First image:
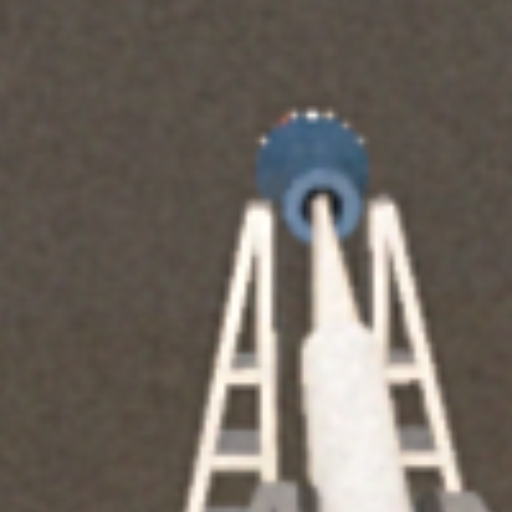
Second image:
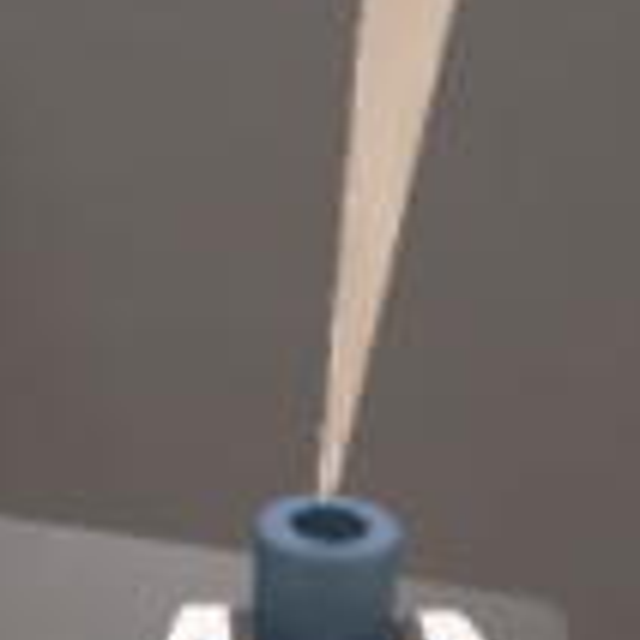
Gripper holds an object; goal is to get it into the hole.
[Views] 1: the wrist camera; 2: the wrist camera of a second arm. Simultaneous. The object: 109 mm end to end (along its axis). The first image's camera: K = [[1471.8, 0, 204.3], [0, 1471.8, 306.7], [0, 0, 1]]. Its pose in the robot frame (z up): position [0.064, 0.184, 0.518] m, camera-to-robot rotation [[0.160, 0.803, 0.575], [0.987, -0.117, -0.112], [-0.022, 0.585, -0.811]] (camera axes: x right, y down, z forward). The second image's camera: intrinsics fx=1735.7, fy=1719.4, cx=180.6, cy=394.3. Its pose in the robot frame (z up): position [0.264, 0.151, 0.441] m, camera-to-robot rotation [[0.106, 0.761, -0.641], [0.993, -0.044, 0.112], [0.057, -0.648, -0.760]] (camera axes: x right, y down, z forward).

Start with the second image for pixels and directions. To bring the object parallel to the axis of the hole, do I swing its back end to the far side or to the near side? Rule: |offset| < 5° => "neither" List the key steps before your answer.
If it were straight, the object would be seen about 64° from end-on
It's seen about 48° from end-on
Its back end leans 64 - 48 = 16° to the near side, so its leading end points to the far side
So: Far side
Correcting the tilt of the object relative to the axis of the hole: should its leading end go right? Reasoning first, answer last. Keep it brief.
Leading end at (325, 494)
30 mm back along its center line: (376, 185)
If it were straight, that would be at (355, 137)
The difference has a component of 24.5 px right
At about 13.83 px/mm, that's 24.5 / 13.83 = 1.8 mm
Its back end leans asin(1.8 / 30) = 3° that way, so its leading end points left
So: Yes
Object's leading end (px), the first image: (320, 200)
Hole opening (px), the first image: (322, 207)
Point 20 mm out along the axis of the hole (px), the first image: (325, 221)
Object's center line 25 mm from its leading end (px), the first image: (329, 268)
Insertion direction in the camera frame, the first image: [0.05, -0.16, 0.99]
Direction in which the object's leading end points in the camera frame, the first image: [0.02, -0.43, 0.90]
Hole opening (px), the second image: (329, 524)
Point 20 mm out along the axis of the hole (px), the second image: (348, 293)
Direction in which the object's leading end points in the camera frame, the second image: [-0.07, 0.77, 0.63]
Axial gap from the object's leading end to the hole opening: 2.0 mm
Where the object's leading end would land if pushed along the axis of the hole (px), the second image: (324, 516)
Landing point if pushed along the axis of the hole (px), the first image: (319, 199)
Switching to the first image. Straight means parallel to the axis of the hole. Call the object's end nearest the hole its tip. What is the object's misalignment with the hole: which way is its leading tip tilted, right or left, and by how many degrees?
Left, 2 degrees
